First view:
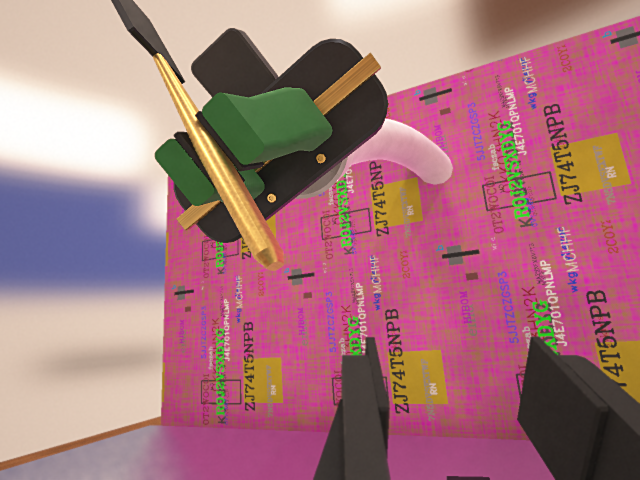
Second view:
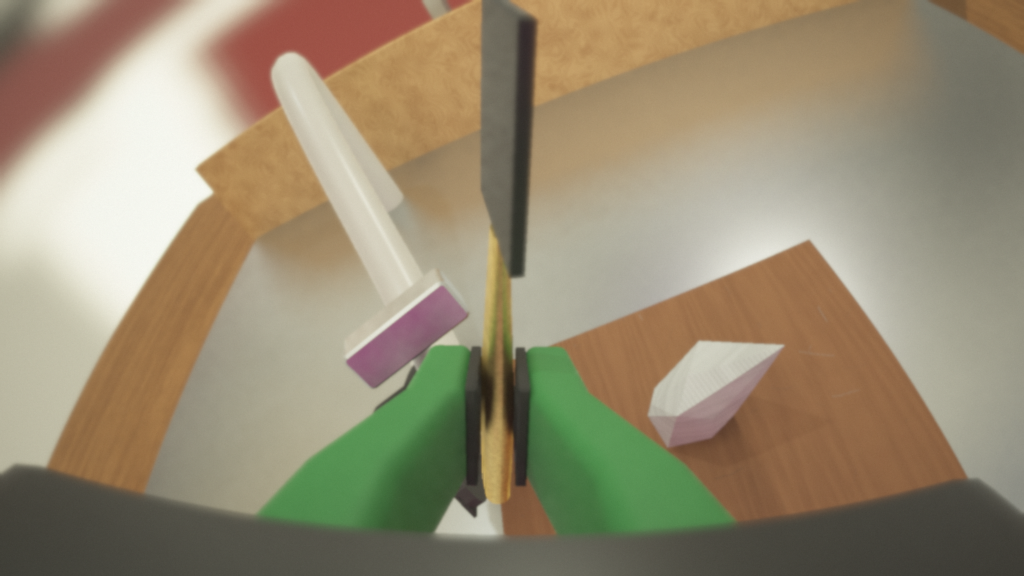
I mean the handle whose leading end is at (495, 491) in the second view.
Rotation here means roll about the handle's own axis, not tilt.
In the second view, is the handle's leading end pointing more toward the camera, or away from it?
away

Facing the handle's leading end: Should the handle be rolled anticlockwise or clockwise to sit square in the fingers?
anticlockwise
